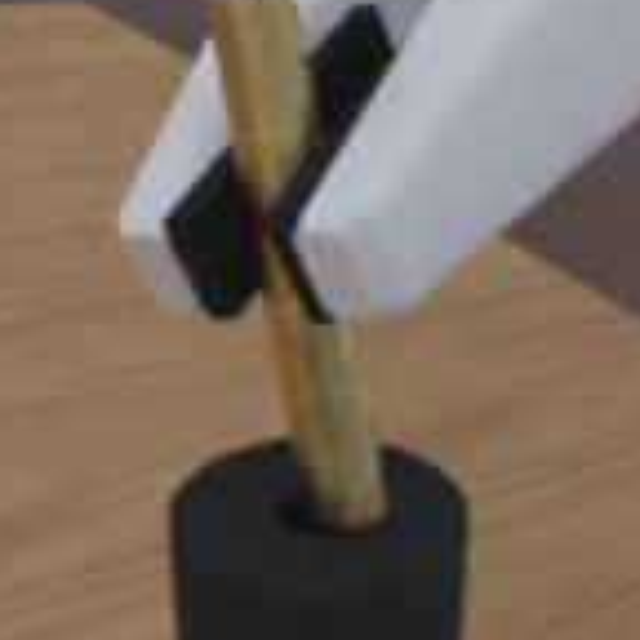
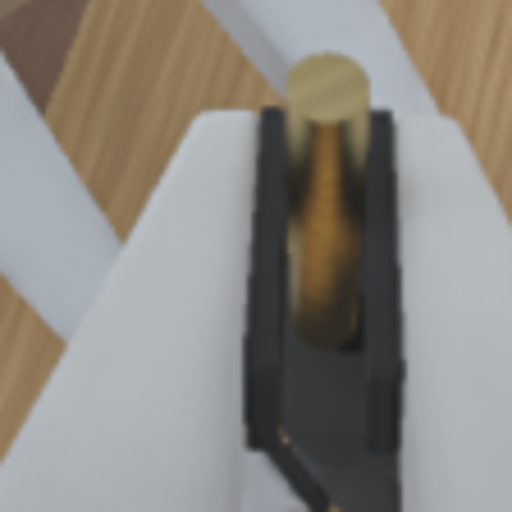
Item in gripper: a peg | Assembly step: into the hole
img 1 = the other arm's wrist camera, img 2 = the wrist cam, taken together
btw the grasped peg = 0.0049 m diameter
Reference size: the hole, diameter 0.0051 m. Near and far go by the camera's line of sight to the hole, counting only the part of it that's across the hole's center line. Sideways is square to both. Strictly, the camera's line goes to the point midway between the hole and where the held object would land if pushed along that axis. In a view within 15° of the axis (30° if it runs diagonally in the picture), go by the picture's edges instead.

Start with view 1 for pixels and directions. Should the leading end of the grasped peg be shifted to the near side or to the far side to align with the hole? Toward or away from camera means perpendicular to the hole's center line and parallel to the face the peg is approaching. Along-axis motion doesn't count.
far side

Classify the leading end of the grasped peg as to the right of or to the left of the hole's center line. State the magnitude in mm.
right, 2 mm

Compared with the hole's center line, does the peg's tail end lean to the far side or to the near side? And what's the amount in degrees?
far side, 8 degrees

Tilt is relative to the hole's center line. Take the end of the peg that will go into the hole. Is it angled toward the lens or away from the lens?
Toward the lens

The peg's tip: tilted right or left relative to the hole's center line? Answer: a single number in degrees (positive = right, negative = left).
10

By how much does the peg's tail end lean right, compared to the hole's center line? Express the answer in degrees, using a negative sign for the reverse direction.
-10
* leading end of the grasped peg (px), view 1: (348, 511)
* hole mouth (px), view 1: (318, 509)
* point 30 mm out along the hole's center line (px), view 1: (315, 18)
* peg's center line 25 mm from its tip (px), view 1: (268, 98)
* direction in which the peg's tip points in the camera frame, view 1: [0.18, 0.95, 0.27]
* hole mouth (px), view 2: (354, 321)
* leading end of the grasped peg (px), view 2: (324, 320)
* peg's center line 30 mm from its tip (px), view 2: (327, 97)
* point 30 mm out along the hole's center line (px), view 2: (253, 98)
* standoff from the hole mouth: 1 mm
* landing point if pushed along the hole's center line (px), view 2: (326, 323)
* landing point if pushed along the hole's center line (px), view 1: (348, 520)

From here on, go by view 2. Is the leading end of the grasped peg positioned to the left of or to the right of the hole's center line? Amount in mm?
left, 2 mm

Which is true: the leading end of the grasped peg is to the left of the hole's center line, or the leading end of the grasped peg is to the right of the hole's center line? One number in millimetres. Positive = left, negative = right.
2
